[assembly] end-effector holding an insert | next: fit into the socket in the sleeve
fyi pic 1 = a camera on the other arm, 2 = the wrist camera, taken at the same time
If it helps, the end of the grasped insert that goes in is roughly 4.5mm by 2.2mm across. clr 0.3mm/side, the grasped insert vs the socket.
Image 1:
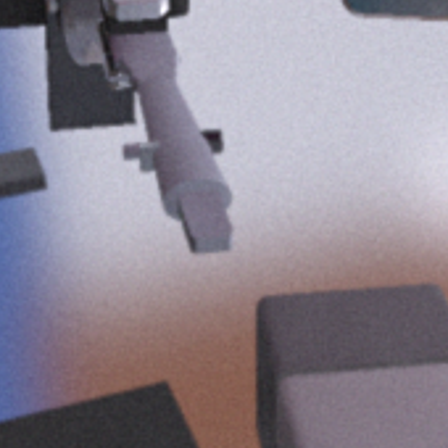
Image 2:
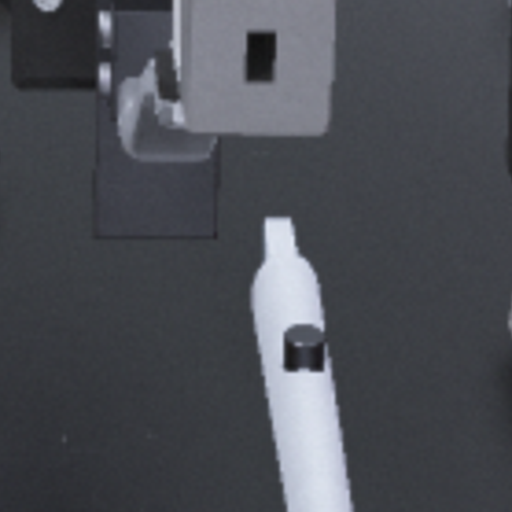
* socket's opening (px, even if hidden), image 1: [347, 356]
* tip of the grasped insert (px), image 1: [213, 245]
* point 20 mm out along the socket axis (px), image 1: [304, 234]
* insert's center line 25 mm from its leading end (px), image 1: [175, 140]
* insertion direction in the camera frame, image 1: [0.12, 0.29, -0.95]
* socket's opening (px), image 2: [260, 56]
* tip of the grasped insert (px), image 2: [275, 238]
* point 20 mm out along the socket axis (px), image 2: [284, 135]
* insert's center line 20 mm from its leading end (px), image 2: [297, 370]
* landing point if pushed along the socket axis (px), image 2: [252, 150]
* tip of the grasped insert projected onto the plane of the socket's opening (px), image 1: [240, 368]
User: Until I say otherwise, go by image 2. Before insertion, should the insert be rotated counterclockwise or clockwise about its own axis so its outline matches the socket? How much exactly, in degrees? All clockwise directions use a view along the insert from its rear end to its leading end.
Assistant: 0 degrees
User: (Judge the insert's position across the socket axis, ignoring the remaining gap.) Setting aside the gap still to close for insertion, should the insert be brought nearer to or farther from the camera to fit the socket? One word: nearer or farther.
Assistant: nearer
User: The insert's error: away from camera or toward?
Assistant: Away from the camera.
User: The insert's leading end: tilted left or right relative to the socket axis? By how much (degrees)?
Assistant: 3 degrees right
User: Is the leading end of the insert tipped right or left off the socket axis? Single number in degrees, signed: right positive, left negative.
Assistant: 3
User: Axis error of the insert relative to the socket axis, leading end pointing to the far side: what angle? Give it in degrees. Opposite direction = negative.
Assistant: -3
